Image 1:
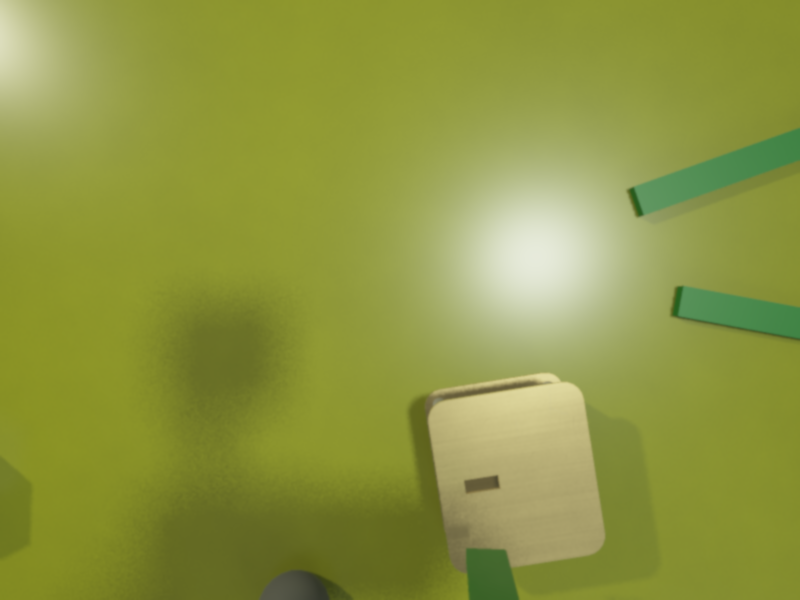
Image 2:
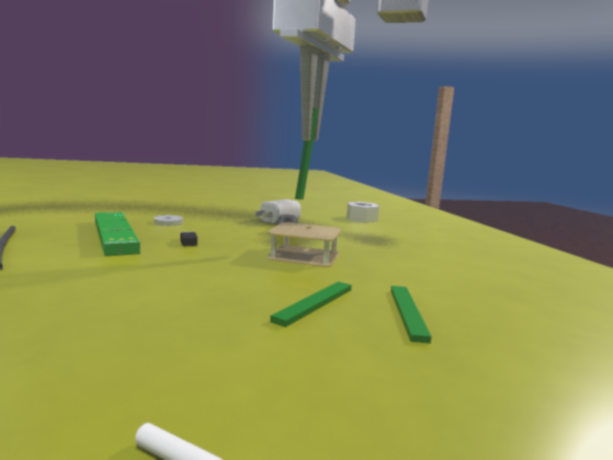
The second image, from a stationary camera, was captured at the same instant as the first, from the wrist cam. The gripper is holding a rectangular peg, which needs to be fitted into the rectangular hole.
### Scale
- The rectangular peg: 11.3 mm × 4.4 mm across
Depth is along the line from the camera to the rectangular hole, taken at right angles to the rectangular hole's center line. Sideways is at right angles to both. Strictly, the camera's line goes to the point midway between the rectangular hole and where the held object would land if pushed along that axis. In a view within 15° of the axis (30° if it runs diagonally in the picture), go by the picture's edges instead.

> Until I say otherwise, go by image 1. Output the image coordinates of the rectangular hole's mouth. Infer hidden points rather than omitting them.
(482, 484)
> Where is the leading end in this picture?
(486, 556)
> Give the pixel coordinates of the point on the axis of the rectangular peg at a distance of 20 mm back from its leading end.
(491, 587)
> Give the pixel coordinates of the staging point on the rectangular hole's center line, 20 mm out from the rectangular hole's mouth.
(492, 507)
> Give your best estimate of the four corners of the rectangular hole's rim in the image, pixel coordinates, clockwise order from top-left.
(463, 480), (498, 474), (500, 488), (465, 494)
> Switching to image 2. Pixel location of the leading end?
(299, 199)
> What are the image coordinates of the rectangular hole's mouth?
(308, 227)
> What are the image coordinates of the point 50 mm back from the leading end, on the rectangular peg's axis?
(308, 145)
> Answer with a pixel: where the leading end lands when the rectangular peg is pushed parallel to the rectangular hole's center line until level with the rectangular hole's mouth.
(297, 225)
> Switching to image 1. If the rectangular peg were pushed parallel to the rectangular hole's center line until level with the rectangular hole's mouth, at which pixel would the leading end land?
(474, 521)
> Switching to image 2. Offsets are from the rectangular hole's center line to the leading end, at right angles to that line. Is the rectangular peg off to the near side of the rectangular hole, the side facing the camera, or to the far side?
far
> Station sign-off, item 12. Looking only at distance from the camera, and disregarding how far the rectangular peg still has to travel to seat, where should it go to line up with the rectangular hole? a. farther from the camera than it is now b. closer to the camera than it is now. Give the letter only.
b
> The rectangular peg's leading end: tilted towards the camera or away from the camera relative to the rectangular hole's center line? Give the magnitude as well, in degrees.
towards, 3°
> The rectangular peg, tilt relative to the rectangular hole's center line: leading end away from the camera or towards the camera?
towards
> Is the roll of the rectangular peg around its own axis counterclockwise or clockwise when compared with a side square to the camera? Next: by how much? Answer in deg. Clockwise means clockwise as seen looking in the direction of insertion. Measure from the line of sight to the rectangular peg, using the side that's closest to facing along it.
Unclear from this view: probably between 53° clockwise and 14° clockwise. A closer look or another angle would help.
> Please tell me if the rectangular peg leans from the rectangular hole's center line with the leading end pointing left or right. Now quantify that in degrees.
left, 6°
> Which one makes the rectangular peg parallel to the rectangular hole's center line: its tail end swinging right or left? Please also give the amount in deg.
left, 6°
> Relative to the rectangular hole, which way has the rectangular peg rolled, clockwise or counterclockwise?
clockwise
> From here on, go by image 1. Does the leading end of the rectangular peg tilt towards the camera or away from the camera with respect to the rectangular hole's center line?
away
